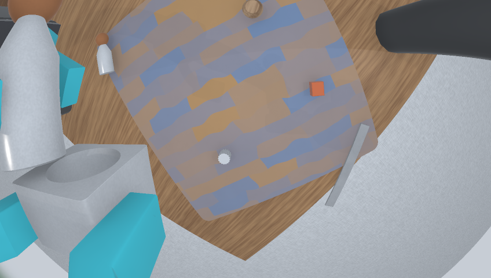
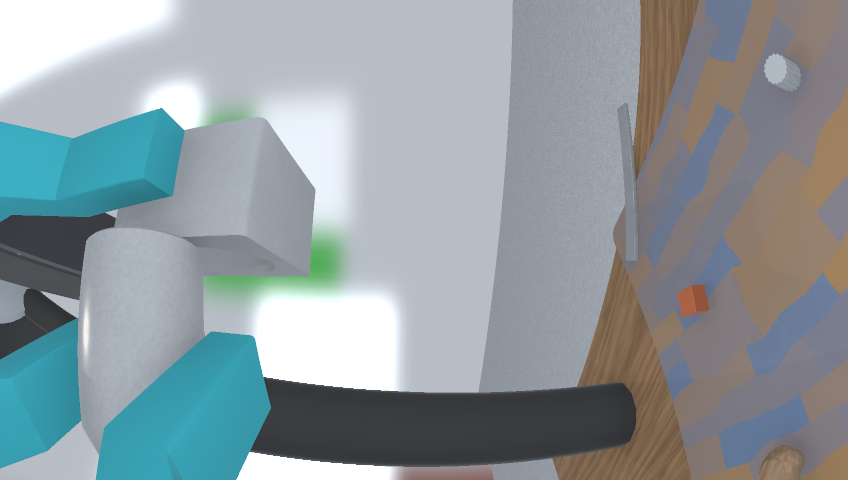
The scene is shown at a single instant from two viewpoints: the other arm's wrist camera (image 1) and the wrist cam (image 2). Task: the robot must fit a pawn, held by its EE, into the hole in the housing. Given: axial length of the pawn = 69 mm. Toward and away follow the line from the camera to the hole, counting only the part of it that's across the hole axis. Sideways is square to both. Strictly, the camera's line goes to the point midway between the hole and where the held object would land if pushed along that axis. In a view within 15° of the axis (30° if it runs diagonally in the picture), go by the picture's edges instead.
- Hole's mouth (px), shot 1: (82, 162)
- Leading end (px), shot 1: (33, 161)
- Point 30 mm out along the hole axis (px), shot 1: (67, 64)
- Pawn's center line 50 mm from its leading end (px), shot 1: (32, 15)
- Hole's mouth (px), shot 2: (220, 262)
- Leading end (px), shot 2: (144, 252)
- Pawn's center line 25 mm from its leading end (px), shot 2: (142, 381)
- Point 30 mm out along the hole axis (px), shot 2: (215, 392)
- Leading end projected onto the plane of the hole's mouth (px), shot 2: (146, 241)
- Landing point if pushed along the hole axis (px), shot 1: (35, 168)
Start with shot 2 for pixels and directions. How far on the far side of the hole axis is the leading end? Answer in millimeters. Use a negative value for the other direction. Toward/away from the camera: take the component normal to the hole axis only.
-9.4
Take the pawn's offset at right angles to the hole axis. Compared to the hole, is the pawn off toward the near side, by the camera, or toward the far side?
Toward the near side, 9.4 mm.
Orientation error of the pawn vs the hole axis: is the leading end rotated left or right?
Left
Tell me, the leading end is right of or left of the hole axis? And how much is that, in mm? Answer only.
Left, 17.6 mm
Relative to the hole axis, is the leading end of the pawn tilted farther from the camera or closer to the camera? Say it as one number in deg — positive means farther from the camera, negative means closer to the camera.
8
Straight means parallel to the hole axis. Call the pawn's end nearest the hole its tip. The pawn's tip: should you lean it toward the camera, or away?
toward
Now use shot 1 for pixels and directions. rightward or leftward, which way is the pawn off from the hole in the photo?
leftward
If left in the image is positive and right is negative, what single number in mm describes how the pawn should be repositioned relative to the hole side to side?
-16.9 mm
